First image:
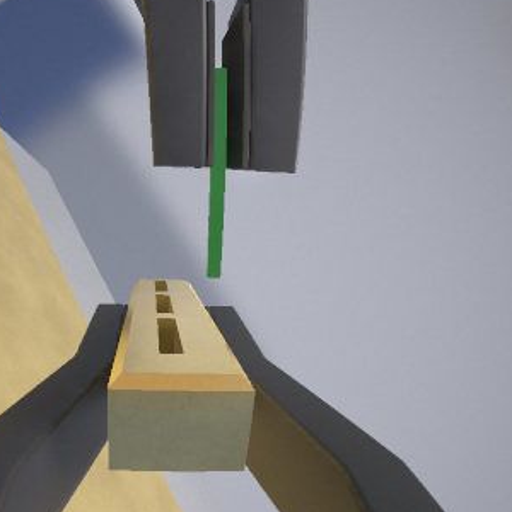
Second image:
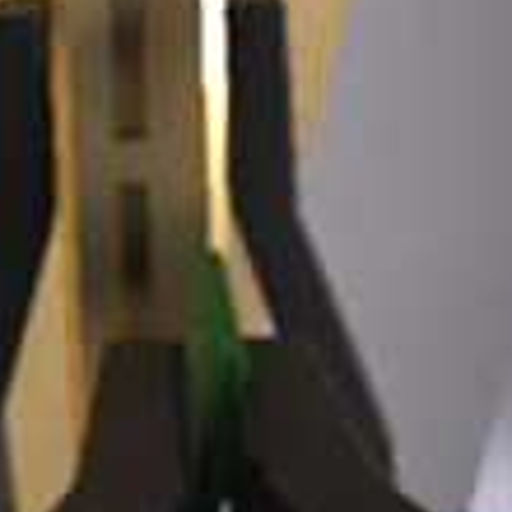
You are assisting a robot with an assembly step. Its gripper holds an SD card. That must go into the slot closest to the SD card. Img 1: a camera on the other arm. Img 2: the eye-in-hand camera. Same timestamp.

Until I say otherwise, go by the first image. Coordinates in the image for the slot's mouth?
[168, 333]
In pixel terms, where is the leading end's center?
[212, 261]
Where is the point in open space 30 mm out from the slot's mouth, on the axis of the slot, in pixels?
[172, 179]
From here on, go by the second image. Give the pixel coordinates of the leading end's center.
[200, 342]
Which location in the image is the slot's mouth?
[136, 280]
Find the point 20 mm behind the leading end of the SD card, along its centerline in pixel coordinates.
[210, 416]
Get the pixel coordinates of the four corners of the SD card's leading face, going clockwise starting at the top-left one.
[203, 246], [221, 248], [196, 432], [179, 431]
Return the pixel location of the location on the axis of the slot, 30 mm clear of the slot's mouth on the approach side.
[138, 341]
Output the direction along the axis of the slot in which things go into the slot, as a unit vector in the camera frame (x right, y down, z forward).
[-0.01, -0.33, 0.94]
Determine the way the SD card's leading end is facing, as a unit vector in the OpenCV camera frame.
[-0.01, -0.44, 0.90]
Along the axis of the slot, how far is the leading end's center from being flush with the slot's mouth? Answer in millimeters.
15 mm
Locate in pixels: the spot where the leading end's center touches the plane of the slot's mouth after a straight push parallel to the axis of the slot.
[193, 313]
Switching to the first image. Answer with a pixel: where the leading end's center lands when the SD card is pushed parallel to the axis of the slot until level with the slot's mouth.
[208, 340]
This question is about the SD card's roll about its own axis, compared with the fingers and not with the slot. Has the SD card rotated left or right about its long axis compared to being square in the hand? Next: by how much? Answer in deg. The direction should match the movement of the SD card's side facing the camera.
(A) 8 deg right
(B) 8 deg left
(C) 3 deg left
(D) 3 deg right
B
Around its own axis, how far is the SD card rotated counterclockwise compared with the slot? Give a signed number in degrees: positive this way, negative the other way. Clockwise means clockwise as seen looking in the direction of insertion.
-8
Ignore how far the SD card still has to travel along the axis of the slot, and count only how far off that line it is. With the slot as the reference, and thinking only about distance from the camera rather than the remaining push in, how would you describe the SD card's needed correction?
Further from the camera
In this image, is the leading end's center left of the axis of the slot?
No
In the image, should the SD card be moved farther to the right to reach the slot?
No
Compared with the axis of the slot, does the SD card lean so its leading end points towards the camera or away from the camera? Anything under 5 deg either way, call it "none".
Away
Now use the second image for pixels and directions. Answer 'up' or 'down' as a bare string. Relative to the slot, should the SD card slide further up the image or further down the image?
up
